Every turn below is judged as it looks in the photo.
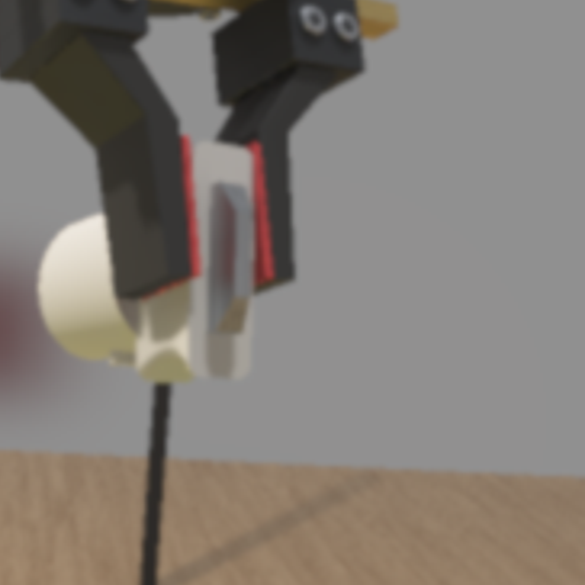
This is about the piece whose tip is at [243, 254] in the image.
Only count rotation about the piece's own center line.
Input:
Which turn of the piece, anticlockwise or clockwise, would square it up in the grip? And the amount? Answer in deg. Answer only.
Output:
anticlockwise, 4°
